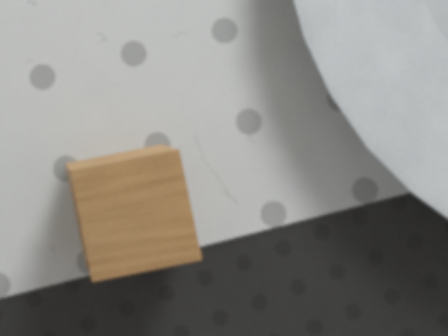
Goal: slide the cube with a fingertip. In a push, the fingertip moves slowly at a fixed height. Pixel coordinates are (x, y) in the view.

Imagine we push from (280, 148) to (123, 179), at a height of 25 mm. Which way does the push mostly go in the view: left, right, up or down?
left

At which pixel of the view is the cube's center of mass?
(129, 208)

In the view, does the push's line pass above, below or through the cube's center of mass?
Above it

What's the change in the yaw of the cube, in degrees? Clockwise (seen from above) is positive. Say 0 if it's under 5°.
-39
